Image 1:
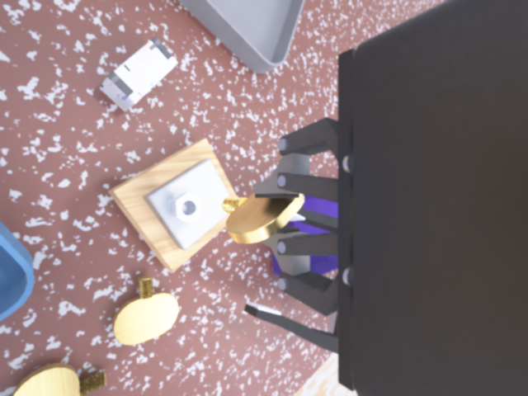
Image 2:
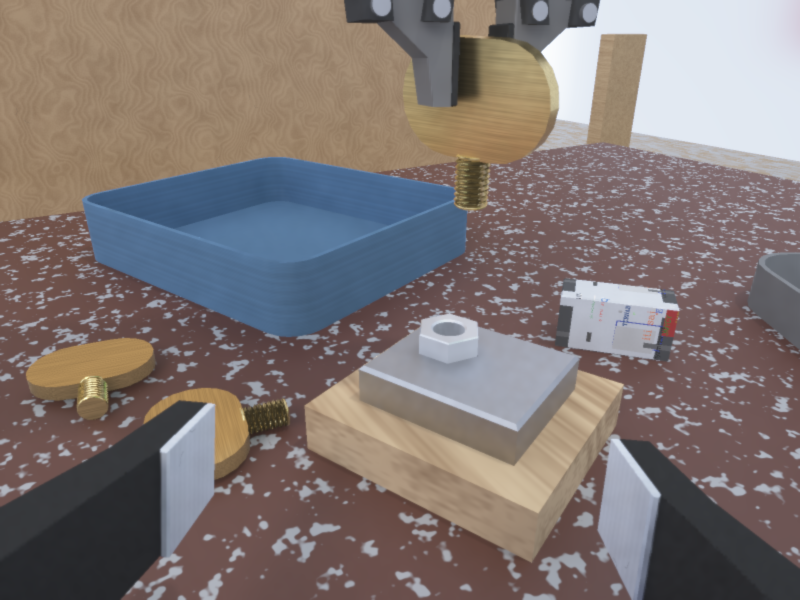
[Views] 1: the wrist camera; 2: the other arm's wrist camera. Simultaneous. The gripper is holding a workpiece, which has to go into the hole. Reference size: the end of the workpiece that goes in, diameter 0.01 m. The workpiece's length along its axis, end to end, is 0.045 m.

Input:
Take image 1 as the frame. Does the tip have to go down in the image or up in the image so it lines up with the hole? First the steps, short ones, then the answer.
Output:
Tip at [228, 205], hole at [189, 207]
Gap along the axis ≈ 41.3 mm
Pushed straight in, it lands at [194, 202]
Its miss has a component of 5.7 px up in the image
Scale that way ≈ 1.45 px/mm
Offset = 5.7 / 1.45 = 3.9 mm
Answer: down
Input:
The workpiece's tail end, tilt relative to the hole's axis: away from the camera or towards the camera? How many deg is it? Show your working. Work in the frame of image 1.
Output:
If it were straight, the workpiece would be seen about 35° from end-on
It's seen about 38° from end-on
Its tail end leans 38 - 35 = 3° away from the camera, so its tip points towards the camera
Answer: away, 3 deg
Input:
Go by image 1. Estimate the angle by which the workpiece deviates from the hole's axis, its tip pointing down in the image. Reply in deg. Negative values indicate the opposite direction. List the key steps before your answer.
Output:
Tip at [228, 205]
30 mm back along its center line: [265, 209]
If it were straight, that would be at [263, 207]
The difference has a component of 1.2 px down in the image
At about 2.03 px/mm, that's 1.2 / 2.03 = 0.6 mm
Its tail end leans asin(0.6 / 30) = 1° that way, so its tip points up in the image
Answer: -1
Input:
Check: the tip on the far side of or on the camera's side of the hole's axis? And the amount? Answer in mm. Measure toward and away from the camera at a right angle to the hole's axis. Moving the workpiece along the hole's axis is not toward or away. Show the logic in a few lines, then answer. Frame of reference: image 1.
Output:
Image 1: tip at [228, 205], hole at [189, 207]
Image 2: tip at [470, 205], hole at [449, 327]
Let g be the gap along the axis, d the offset away from image 1's camera, and s the offset downward in image 1
s ≈ -3.9 mm
In image 1 it looks 21.0 mm out along the axis: 0.45 g + 0.89 d + 0.02 s = 21.0
In image 2 it looks 36.0 mm out along the axis: 0.89 g - 0.43 d - 0.16 s = 36.0
Solving: g = 41.1 mm, d = 2.9 mm
Answer: far side, 2.9 mm
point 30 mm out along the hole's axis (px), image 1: [212, 210]
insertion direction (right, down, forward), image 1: [-0.68, -0.02, 0.74]
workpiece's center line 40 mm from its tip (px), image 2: [479, 58]
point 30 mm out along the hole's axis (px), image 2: [452, 239]
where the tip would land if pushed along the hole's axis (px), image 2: [463, 330]
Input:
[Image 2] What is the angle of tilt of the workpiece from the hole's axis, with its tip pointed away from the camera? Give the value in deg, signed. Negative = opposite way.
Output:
4
